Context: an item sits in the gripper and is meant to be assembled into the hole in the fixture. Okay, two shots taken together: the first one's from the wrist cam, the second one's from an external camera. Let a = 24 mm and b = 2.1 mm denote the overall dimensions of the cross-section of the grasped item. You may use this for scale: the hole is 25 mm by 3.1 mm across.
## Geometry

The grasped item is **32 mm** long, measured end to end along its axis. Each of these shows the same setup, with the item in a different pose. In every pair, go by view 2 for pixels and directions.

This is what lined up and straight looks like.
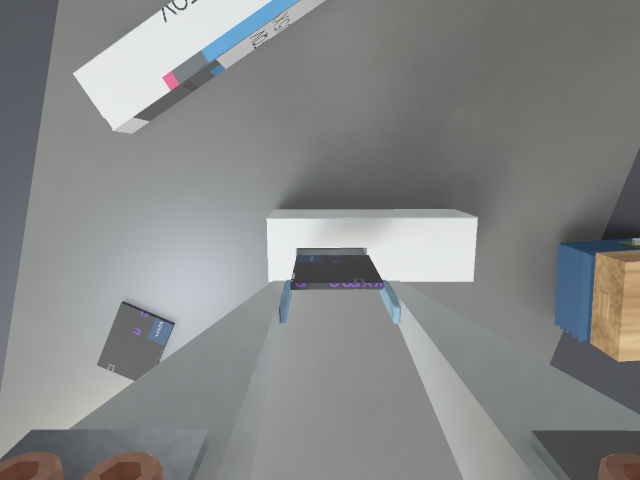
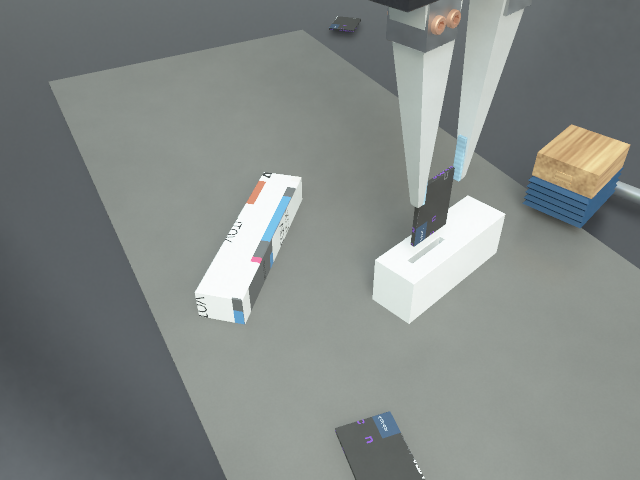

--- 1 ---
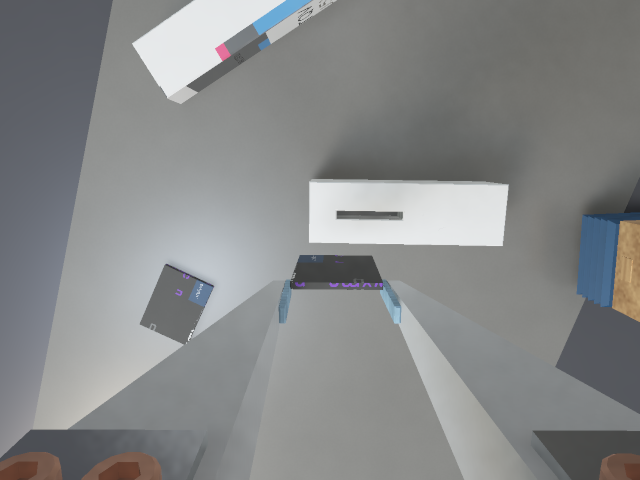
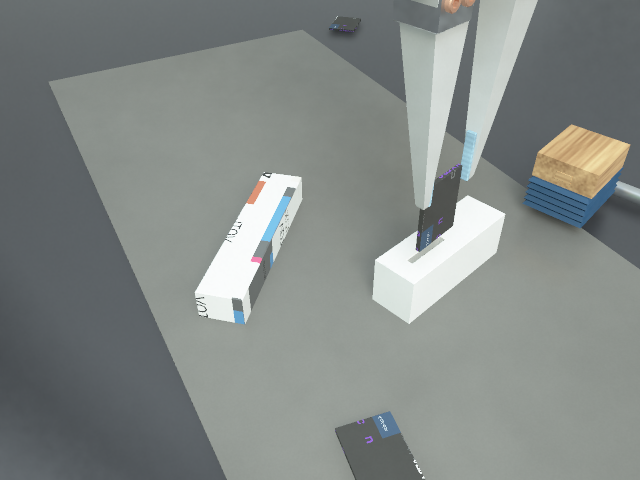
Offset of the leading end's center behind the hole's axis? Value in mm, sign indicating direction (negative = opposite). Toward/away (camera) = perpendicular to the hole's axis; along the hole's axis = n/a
-17.4
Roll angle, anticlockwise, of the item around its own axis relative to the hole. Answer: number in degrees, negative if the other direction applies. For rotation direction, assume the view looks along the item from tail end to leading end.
1
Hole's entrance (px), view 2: (426,249)

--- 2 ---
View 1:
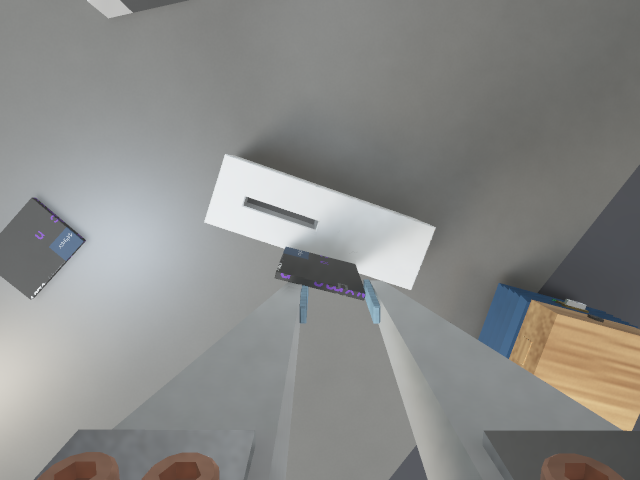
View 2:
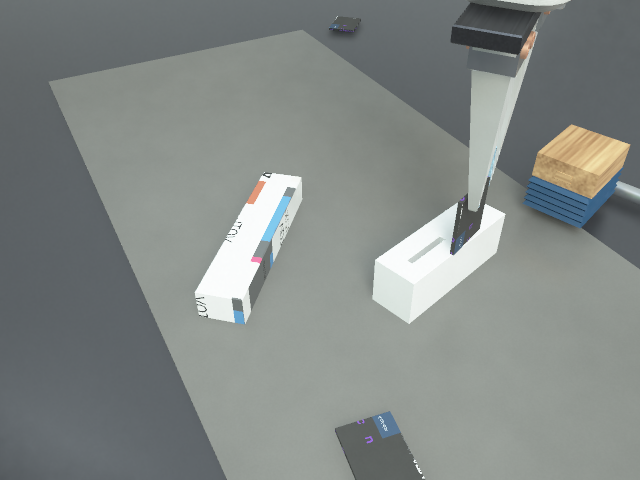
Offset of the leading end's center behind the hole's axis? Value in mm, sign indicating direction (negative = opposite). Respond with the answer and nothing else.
9.4
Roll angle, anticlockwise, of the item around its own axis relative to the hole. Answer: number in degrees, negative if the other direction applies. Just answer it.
5
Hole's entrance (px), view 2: (426,249)

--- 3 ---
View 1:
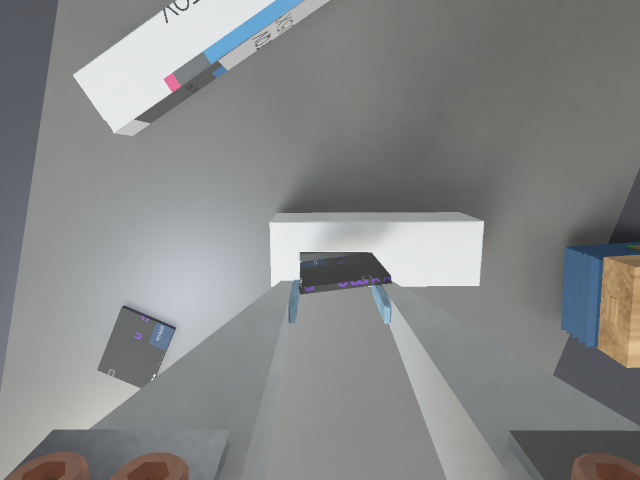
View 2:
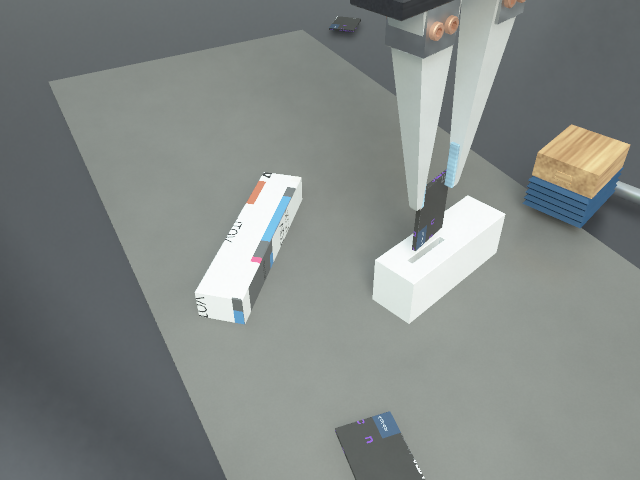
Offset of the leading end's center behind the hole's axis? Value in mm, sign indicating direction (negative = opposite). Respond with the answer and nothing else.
0.2
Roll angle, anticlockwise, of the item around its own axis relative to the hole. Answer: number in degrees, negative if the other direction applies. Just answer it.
7
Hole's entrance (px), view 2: (426,249)
